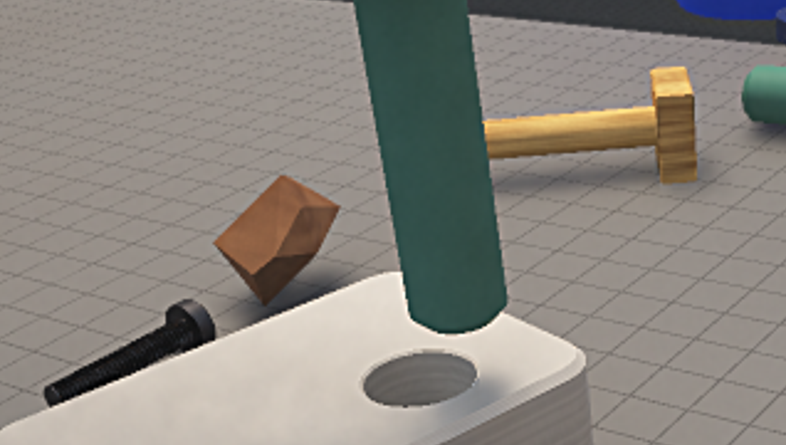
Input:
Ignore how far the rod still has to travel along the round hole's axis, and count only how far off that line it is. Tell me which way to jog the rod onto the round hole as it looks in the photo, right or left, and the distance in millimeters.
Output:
Left, 6.1 millimeters

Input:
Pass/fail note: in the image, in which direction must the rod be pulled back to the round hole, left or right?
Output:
Left

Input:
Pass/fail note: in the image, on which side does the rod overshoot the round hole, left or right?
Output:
Right

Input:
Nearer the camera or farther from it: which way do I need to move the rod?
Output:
Farther from it.

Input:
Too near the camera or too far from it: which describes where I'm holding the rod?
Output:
Too near the camera.

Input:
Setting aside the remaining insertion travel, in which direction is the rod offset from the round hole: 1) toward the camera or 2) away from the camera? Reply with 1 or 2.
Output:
1
